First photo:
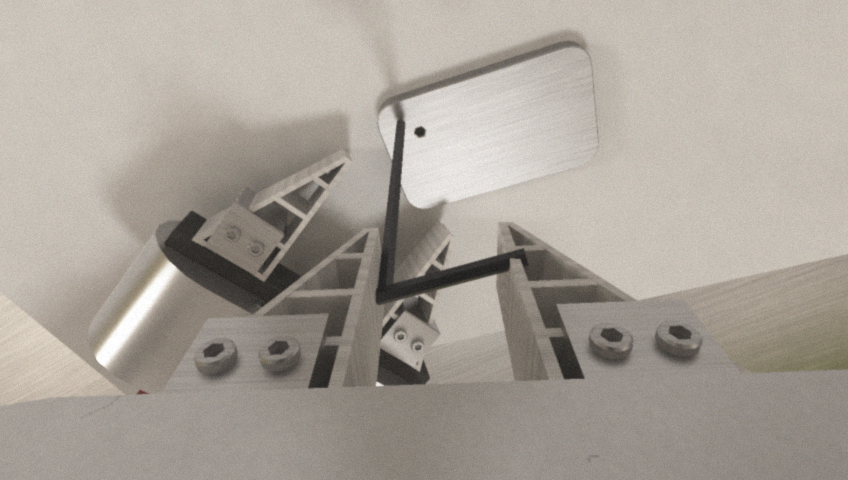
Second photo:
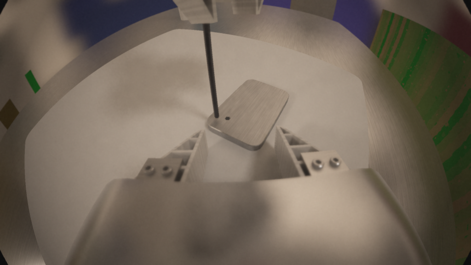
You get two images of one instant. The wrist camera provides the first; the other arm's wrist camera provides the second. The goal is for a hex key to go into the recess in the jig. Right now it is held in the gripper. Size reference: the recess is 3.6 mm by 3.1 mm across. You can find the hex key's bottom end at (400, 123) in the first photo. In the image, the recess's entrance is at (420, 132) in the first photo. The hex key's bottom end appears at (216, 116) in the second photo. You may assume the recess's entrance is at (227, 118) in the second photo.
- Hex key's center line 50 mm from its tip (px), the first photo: (392, 215)
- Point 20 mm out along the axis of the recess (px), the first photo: (422, 162)
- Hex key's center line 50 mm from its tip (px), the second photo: (208, 45)
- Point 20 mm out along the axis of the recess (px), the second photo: (227, 94)
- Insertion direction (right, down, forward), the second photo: [-0.02, 0.64, 0.77]
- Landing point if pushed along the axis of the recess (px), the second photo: (217, 119)
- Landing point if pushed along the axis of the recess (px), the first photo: (400, 120)
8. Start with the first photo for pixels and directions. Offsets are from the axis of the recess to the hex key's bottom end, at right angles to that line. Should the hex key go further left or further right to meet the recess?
right
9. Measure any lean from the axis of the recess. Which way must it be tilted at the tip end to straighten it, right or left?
left
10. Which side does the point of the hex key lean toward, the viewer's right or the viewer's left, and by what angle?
The viewer's right, 2.1°
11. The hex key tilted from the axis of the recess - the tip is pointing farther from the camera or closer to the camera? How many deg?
0.0°
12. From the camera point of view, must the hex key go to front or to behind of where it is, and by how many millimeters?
To behind, 4.0 mm
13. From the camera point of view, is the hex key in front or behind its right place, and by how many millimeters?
In front, 4.0 mm
